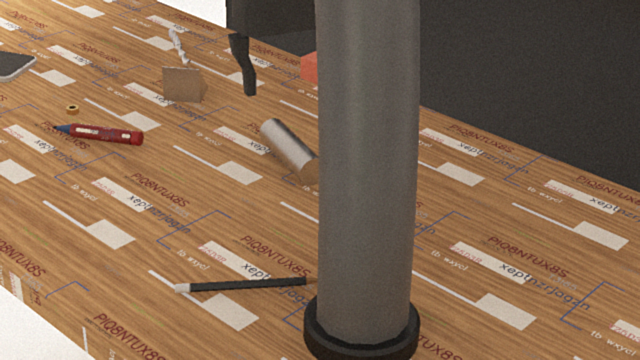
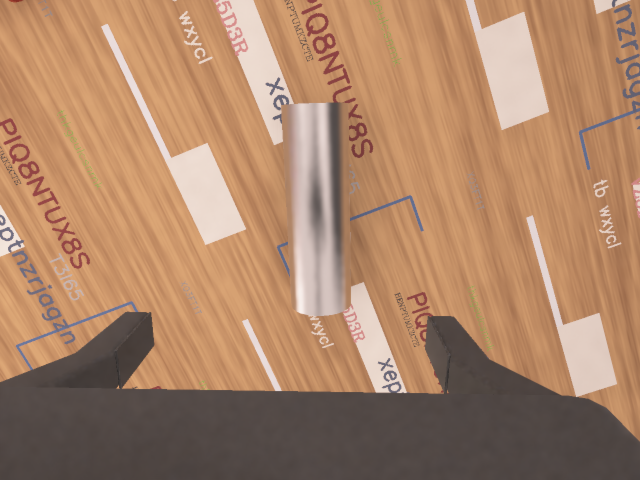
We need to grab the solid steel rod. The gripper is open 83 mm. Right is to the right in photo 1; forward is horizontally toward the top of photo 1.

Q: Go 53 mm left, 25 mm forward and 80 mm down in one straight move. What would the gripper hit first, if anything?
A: The solid steel rod
